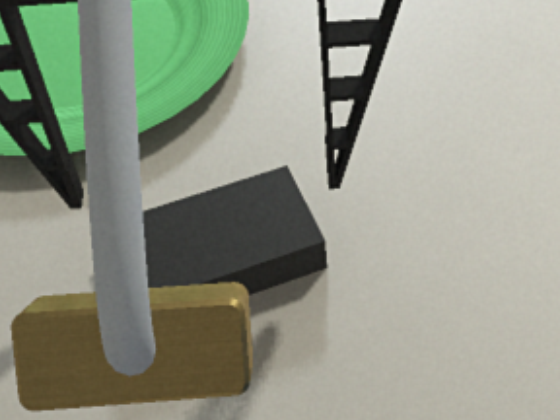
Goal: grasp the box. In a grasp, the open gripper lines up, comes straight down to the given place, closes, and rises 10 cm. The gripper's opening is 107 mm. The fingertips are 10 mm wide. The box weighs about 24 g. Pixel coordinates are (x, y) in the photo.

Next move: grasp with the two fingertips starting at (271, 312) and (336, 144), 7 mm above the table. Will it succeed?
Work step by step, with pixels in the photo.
Way in: clear.
The fingers overlap it by 14 mm from their tips.
They meet a corner or a slope.
That's too steep for friction to hold.
Answer: No.
